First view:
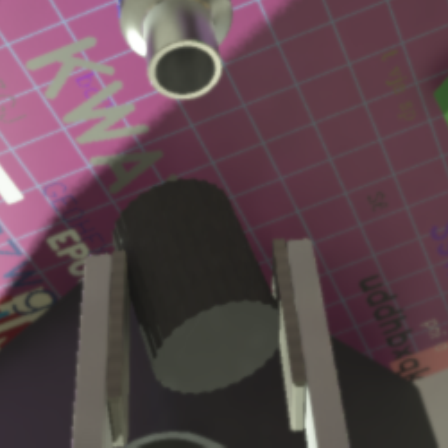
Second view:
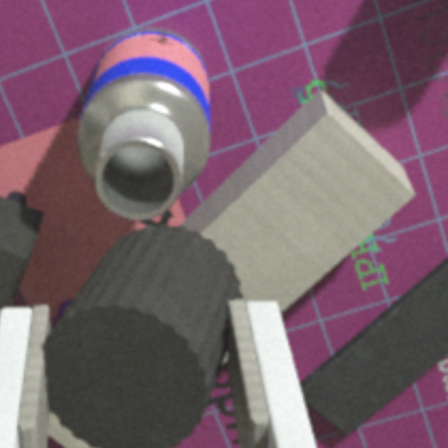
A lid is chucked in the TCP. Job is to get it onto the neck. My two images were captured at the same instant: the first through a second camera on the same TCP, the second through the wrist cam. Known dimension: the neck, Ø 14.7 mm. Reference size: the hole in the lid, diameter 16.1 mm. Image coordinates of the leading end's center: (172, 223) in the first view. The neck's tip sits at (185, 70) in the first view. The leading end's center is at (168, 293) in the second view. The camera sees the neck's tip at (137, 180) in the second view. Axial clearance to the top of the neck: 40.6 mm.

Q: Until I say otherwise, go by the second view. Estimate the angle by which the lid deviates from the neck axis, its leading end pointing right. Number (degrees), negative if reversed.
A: +11
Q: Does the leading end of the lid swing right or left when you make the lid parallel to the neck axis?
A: Left
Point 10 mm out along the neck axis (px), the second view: (134, 203)
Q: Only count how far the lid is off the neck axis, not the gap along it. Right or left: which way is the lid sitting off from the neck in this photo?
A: right
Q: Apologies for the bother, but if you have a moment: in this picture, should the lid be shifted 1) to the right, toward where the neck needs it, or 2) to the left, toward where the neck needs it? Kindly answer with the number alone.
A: 2
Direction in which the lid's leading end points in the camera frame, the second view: [0.26, -0.42, 0.87]
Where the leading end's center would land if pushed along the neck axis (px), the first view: (154, 73)
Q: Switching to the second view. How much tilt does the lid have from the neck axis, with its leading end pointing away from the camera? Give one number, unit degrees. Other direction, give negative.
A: +1
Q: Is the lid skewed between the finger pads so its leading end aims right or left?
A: Right
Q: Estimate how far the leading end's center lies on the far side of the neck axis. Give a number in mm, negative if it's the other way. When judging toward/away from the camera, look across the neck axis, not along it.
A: 0
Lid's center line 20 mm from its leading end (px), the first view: (210, 321)
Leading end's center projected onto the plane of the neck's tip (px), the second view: (174, 181)
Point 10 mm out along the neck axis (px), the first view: (190, 102)
